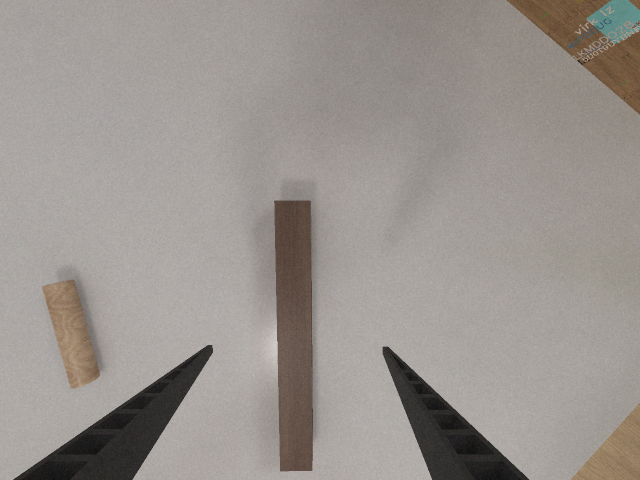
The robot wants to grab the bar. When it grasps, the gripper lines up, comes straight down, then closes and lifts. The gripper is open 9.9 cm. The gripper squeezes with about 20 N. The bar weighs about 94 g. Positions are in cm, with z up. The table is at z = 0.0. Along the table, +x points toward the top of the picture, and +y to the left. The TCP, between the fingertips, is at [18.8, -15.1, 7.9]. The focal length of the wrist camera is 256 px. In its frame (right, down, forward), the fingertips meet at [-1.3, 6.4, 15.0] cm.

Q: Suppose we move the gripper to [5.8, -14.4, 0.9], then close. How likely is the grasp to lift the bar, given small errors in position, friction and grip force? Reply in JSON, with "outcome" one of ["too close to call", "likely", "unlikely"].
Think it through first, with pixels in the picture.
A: Open fingertips: [241, 446] and [351, 446]
Their height above the table: 0.9 cm
Way in: clear.
The fingers overlap it by 1.6 cm from their tips.
Width at the pads: 2.7 cm
Once gripped, the pads press on it head-on.
Weight: about 94 g
Center of mass: [295, 335], 10.6 cm horizontally from the middle of where it's gripped
The pads can hold that.
Answer: {"outcome": "likely"}

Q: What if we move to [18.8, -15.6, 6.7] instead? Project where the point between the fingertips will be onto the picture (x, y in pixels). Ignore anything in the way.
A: [308, 339]

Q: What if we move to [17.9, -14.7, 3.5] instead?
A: [297, 330]

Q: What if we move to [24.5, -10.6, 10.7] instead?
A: [193, 260]

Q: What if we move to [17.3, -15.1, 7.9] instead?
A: [298, 374]

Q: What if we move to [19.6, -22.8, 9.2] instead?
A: [441, 346]

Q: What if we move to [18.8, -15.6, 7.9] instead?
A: [306, 349]

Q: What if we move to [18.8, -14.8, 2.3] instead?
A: [299, 312]

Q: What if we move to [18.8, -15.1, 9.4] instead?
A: [295, 364]
